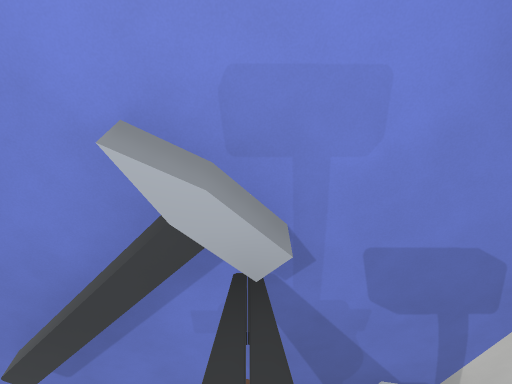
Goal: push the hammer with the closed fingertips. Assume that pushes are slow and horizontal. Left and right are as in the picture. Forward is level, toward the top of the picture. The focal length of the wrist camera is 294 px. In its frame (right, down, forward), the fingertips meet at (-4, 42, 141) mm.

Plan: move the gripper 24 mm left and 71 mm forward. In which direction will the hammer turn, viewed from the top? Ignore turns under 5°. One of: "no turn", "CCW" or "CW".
CCW

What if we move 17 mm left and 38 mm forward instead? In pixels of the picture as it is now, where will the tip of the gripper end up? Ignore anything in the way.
(204, 215)
